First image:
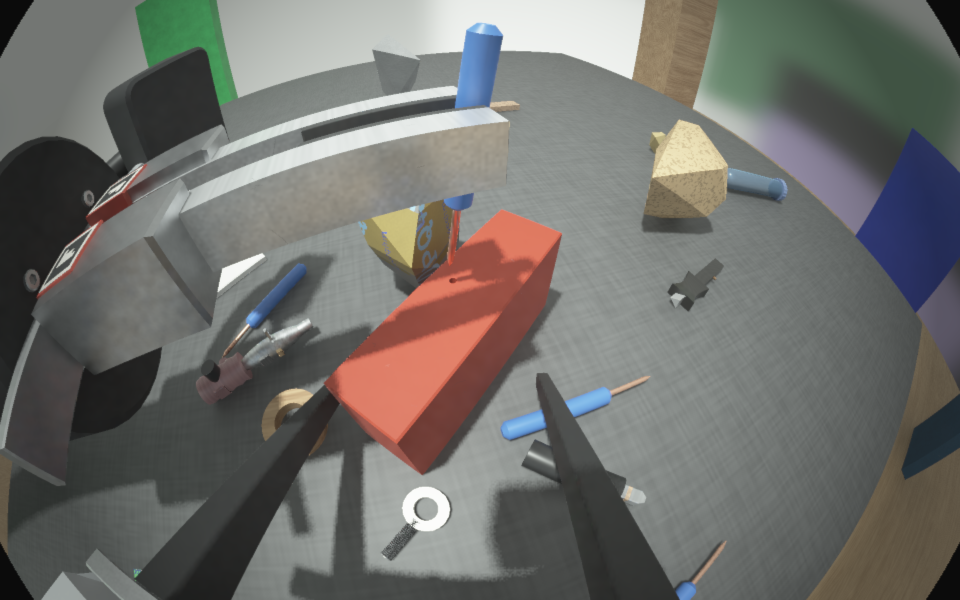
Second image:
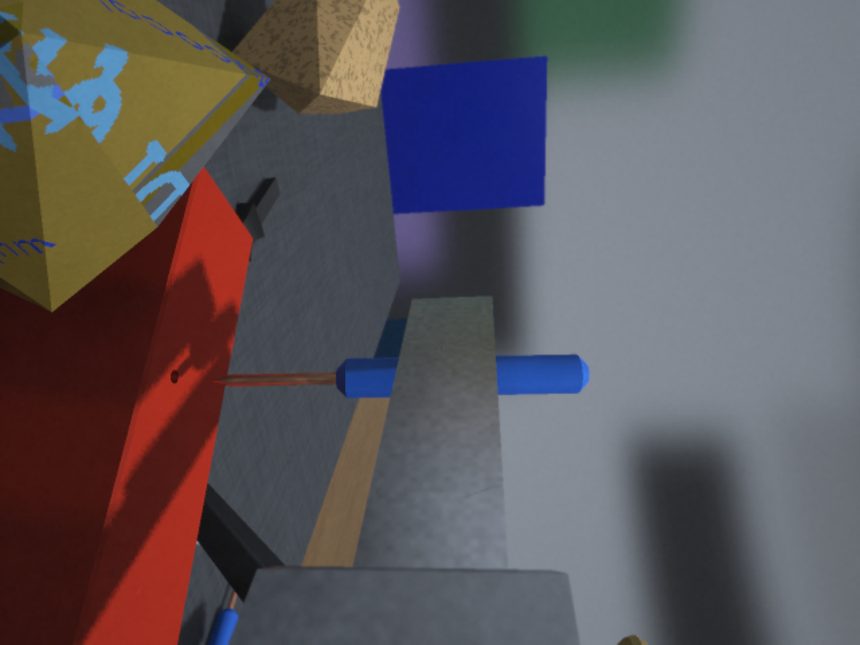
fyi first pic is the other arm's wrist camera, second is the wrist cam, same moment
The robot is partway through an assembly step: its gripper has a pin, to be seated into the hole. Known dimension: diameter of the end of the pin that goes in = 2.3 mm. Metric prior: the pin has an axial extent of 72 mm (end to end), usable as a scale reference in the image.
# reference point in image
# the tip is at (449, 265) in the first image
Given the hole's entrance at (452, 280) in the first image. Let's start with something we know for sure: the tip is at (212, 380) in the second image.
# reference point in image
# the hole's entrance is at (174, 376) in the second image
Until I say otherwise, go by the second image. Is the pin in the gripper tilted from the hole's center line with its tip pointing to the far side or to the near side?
near side

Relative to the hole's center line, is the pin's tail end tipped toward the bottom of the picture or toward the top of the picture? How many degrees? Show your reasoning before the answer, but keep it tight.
Tip at (212, 380)
50 mm back along its center line: (474, 375)
If it were straight, that would be at (476, 374)
The difference has a component of 2.0 px toward the bottom of the picture
At about 5.35 px/mm, that's 2.0 / 5.35 = 0.4 mm
Its tail end leans asin(0.4 / 50) = 0° that way
So: 0 degrees

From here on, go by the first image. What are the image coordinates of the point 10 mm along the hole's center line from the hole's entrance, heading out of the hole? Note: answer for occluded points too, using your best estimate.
(451, 259)

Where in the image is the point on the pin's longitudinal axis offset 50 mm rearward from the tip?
(470, 116)

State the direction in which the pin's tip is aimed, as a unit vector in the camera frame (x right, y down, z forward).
[-0.15, 0.61, 0.78]

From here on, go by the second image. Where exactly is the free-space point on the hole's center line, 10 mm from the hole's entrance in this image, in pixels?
(224, 375)

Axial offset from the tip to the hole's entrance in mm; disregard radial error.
7.9 mm

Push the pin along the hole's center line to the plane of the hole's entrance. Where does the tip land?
(173, 381)

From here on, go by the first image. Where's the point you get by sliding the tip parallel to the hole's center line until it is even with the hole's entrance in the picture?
(451, 282)
